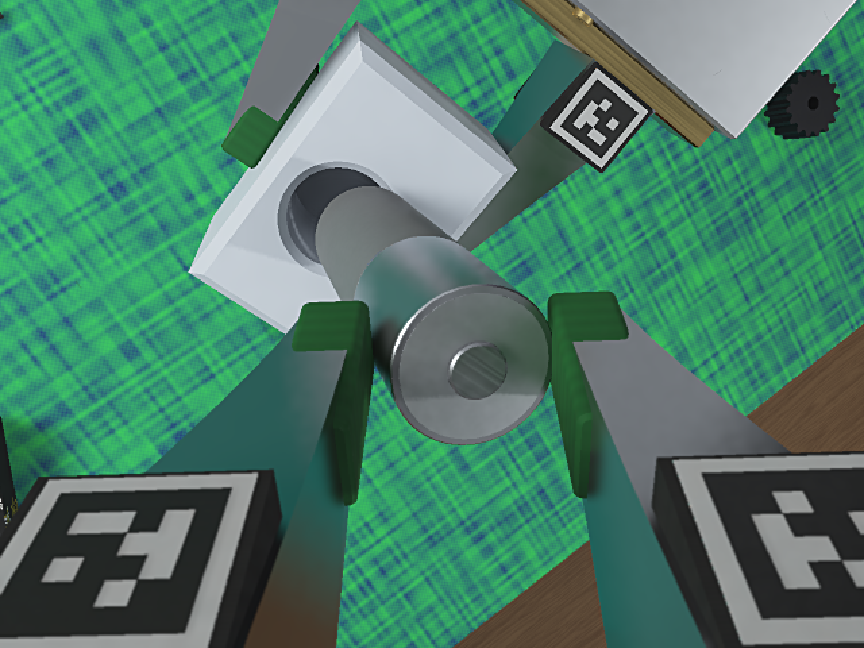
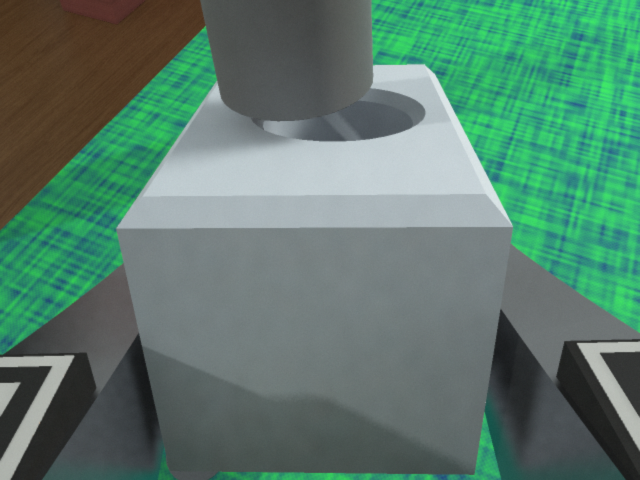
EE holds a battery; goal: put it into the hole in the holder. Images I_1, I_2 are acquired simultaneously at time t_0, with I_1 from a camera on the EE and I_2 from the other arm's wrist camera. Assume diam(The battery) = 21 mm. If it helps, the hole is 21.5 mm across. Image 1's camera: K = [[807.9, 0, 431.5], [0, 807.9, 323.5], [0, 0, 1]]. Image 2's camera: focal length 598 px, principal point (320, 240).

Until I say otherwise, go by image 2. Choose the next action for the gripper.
Swing the battery's tail end 4° right and 11° to the far side, pivoting on its leading end. Move the battery 6 mm right and 2 mm to the far side. Then guide it straight in.
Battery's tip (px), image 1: (367, 238)
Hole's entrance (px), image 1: (339, 221)
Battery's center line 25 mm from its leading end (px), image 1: (394, 271)
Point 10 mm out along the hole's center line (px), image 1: (339, 238)
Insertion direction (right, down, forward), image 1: [-0.10, -0.44, 0.89]
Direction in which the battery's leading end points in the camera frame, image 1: [-0.26, -0.32, 0.91]
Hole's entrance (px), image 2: (337, 110)
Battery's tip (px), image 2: (296, 84)
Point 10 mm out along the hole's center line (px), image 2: (336, 38)
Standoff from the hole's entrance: 4 mm
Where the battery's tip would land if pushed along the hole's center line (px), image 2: (297, 115)
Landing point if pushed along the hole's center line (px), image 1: (366, 231)
